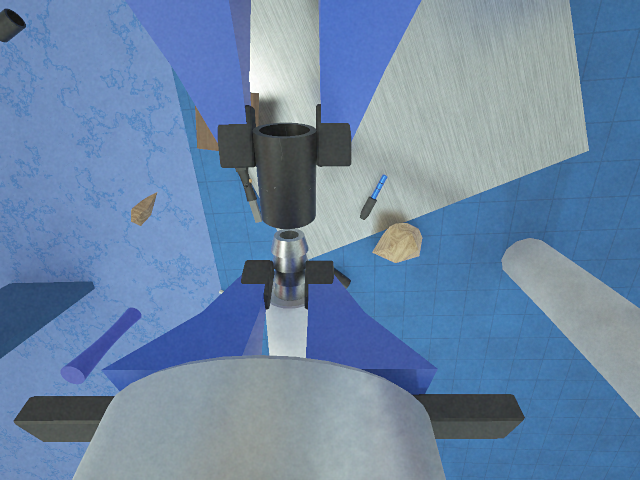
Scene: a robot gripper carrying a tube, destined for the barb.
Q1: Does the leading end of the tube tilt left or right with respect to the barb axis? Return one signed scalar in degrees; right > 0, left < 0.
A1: 0

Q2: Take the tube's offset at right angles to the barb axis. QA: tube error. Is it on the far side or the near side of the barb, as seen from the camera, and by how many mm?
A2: Near side, 4.7 mm

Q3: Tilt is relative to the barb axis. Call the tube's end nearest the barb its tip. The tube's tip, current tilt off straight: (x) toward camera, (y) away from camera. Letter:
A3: y
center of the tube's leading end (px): (288, 215)
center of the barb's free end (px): (289, 234)
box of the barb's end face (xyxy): [274, 228, 304, 241]
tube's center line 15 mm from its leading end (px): (286, 172)
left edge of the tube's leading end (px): (261, 216)
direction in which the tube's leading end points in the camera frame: [-0.01, 0.84, 0.55]

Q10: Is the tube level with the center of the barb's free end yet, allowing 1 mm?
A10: no
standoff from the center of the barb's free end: 9.3 mm
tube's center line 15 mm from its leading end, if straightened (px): (287, 171)
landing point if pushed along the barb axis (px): (289, 240)
